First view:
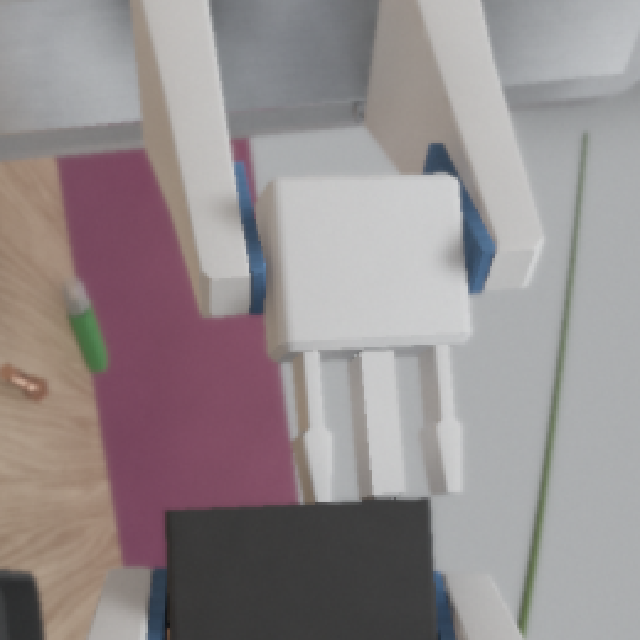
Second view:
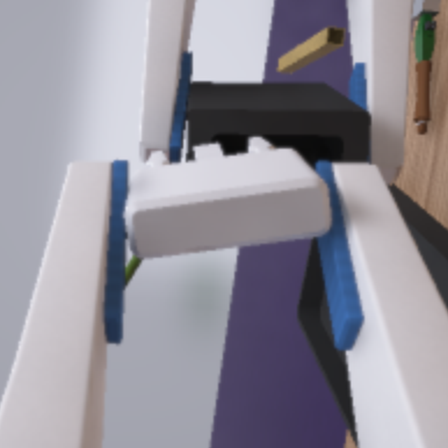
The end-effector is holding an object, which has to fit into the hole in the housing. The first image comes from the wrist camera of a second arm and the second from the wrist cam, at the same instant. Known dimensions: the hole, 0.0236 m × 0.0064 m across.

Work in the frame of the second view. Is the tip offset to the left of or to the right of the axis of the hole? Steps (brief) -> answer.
Tip at [207, 157], hole at [276, 151]
Gap along the axis ≈ 0.8 mm
Pushed straight in, it lands at [207, 156]
Its miss has a component of 68.4 px to the left
Scale that way ≈ 5.53 px/mm
Offset = 68.4 / 5.53 = 12.4 mm
Answer: Left
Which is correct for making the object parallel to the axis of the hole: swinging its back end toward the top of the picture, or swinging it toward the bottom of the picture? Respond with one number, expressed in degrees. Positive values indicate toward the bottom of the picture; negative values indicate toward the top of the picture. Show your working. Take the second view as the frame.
Tip at [207, 157]
30 mm back along its center line: [220, 198]
If it were straight, that would be at [211, 202]
The difference has a component of 4.1 px toward the top of the picture
At about 6.72 px/mm, that's 4.1 / 6.72 = 0.6 mm
Its back end leans asin(0.6 / 30) = 1° that way, so its tip points toward the bottom of the picture
Answer: +1
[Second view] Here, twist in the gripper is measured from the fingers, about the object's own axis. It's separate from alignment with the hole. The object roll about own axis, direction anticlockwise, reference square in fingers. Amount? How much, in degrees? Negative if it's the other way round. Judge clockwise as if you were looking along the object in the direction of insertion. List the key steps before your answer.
Across its tip, its midline runs from [153, 165] to [262, 149]
Square in the fingers, that would run from [152, 157] to [263, 158]
So it's rolled about 9° anticlockwise
Answer: +9
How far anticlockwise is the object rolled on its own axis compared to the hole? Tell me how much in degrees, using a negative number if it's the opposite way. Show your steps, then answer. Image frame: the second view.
Across its tip, its midline runs from [153, 165] to [262, 149]
Matched to the hole, that would run from [152, 157] to [263, 158]
So it's rolled about 9° anticlockwise
Answer: +9
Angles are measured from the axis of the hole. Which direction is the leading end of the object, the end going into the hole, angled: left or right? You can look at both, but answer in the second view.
left
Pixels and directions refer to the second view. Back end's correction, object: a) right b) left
b
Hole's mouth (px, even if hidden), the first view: [289, 508]
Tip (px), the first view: [382, 499]
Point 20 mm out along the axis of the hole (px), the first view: [282, 356]
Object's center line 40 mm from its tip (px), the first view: [355, 196]
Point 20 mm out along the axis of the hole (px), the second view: [290, 178]
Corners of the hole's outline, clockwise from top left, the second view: [211, 133], [344, 135], [341, 170], [210, 167]
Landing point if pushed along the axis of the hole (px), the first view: [382, 505]
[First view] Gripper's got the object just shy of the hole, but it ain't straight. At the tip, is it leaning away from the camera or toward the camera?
Away
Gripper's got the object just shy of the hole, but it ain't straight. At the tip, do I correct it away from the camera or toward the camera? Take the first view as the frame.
Toward
